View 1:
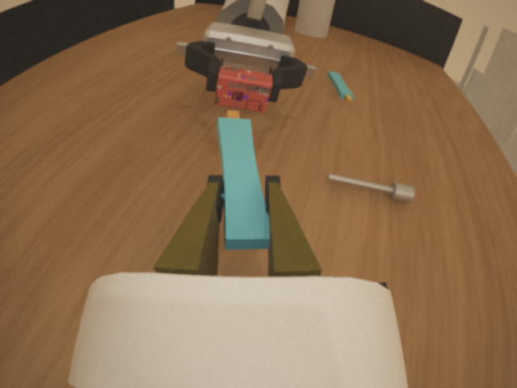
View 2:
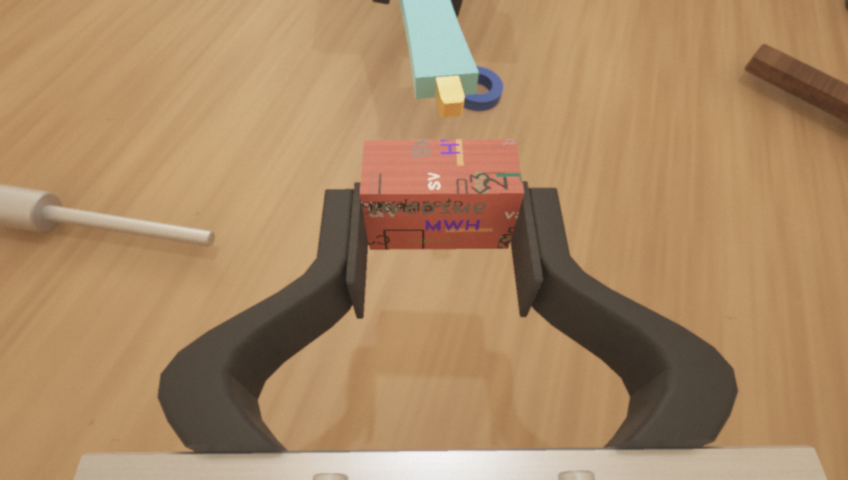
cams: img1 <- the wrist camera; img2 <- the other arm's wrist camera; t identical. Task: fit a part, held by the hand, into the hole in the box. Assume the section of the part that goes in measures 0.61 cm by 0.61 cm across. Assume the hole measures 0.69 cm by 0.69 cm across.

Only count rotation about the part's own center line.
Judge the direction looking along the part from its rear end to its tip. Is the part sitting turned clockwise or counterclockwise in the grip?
Clockwise

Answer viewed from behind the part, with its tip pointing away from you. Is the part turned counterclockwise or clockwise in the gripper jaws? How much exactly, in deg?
10° clockwise

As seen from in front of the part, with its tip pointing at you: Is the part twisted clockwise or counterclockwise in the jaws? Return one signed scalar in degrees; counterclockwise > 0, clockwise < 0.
10
